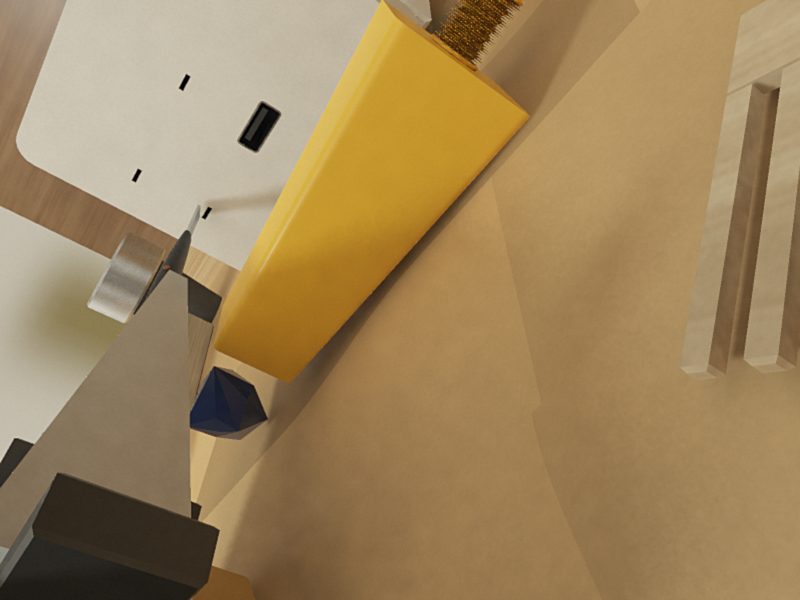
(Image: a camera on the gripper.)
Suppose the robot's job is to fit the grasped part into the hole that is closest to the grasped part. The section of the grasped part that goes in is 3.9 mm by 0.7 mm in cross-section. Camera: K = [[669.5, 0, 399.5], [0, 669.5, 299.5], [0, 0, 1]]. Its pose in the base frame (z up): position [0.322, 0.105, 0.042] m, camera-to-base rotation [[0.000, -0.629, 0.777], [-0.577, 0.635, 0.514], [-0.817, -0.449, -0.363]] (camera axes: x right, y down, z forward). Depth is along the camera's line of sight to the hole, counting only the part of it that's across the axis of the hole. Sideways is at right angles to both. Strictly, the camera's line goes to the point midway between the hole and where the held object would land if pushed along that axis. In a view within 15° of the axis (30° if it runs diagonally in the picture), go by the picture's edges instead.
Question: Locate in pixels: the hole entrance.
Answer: (206, 213)

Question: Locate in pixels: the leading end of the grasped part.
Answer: (199, 210)

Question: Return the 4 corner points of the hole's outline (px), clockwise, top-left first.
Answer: (208, 206), (212, 208), (205, 220), (201, 217)

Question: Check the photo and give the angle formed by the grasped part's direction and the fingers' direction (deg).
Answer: 0.0

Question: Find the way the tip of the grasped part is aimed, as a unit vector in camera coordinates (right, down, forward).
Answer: [0.00, -0.63, 0.78]

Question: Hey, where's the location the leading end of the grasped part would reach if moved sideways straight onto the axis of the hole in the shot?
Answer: (205, 215)

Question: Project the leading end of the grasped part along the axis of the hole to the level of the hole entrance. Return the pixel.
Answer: (200, 207)

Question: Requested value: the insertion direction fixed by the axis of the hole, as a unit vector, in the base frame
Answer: [1.00, 0.00, 0.00]

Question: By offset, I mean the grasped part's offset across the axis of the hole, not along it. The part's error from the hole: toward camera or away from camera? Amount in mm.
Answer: Toward camera, 0.7 mm.

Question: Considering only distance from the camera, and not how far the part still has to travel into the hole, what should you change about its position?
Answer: Move it farther from the camera

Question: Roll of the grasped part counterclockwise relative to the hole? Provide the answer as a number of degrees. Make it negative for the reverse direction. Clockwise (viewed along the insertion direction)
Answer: +21.7

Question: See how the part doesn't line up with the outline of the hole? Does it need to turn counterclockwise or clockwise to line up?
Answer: clockwise

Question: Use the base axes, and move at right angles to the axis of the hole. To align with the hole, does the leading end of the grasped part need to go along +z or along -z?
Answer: -z

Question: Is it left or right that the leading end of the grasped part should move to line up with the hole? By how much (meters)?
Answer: 0.0021 m right

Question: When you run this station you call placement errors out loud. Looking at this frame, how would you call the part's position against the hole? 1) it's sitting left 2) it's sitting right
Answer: 1

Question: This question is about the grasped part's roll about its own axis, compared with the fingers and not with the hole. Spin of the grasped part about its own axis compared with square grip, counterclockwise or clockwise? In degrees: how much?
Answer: 21.7° counterclockwise
